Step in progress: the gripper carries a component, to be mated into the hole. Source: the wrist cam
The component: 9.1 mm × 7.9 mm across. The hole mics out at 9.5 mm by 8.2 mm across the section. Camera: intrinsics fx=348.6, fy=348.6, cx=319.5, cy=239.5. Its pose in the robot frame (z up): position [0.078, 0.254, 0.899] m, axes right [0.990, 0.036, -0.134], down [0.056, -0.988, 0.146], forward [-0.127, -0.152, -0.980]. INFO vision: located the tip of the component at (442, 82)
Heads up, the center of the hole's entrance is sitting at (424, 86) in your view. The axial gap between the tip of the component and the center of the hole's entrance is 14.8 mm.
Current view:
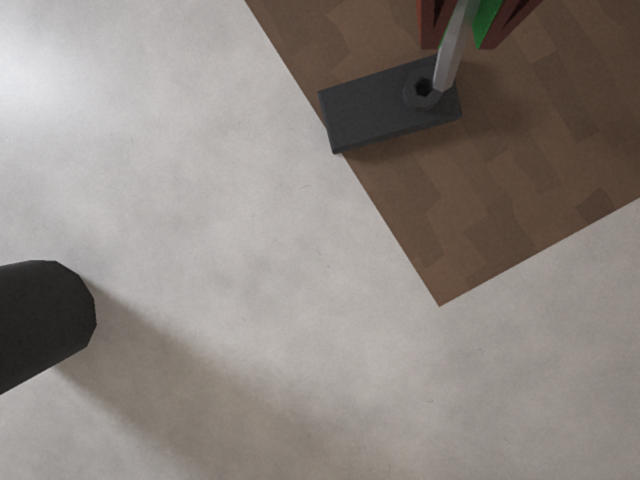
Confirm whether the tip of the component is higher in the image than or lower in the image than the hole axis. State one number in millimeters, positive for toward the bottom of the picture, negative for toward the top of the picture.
2.3

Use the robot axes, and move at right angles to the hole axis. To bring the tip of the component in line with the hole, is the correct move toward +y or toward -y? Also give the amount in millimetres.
+y, 2.1 mm

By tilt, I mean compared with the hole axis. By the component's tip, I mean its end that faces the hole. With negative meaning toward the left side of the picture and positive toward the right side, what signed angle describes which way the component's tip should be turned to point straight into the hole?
-6°

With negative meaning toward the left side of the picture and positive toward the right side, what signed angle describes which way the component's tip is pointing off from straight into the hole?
+6°

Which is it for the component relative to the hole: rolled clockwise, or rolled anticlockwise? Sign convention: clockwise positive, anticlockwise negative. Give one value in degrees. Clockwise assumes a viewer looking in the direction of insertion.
15

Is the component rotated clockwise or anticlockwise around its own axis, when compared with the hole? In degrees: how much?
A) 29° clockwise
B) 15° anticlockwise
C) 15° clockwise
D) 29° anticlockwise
C

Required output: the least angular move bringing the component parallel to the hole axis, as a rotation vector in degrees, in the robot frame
[6, 6, 0]

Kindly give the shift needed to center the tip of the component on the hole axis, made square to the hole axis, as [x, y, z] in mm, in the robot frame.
[-5.7, 2.1, 0.0]

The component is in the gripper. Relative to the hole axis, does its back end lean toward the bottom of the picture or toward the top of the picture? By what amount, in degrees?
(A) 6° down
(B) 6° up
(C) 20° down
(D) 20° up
B

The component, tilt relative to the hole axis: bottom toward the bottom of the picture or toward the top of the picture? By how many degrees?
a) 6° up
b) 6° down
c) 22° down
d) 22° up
b

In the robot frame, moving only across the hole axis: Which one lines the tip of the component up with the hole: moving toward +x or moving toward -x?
-x

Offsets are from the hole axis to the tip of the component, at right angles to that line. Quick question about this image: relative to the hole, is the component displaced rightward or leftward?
It's displaced rightward.

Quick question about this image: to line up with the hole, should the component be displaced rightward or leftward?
It should be displaced leftward.

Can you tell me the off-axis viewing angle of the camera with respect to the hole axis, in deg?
17°

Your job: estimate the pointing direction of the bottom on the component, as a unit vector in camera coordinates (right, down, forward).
[0.24, -0.03, 0.97]

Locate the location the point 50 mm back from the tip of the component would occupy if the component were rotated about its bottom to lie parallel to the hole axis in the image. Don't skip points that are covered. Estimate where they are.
(476, 34)

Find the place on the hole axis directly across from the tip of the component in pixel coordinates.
(429, 77)

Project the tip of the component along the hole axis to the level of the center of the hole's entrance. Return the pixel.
(436, 91)
